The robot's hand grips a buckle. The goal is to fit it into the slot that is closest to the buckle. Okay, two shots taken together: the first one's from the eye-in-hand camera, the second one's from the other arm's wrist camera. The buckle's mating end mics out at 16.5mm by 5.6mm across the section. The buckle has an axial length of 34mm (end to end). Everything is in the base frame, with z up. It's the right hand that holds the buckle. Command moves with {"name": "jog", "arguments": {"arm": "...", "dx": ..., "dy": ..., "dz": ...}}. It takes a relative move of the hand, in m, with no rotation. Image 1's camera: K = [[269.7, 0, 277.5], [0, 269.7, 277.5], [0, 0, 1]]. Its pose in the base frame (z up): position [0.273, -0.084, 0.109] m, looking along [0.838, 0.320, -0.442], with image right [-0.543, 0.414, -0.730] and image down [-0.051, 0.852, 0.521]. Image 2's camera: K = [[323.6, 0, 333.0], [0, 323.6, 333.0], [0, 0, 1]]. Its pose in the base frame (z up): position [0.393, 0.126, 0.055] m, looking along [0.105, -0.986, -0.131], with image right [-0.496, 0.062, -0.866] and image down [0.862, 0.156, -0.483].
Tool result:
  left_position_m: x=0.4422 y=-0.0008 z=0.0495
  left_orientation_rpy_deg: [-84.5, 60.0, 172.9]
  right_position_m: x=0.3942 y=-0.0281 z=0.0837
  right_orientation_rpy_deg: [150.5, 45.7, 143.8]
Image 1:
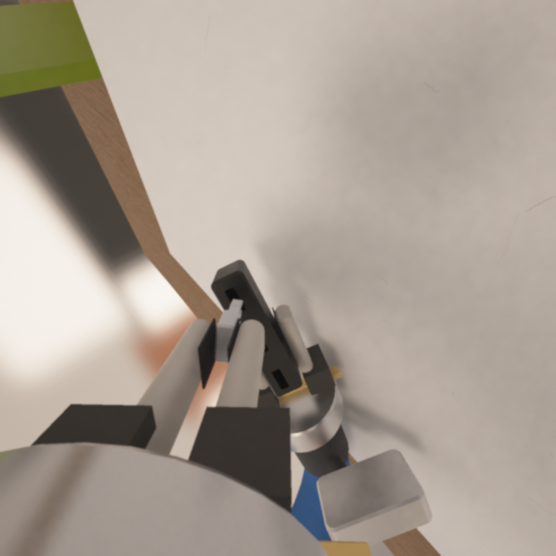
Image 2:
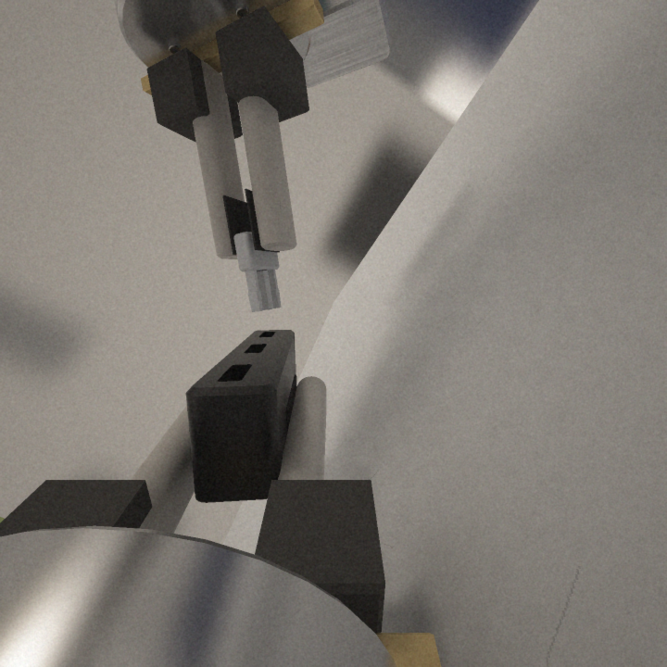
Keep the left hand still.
{"name": "jog", "arguments": {"arm": "left", "dx": 0.0000, "dy": 0.0000, "dz": 0.0000}}
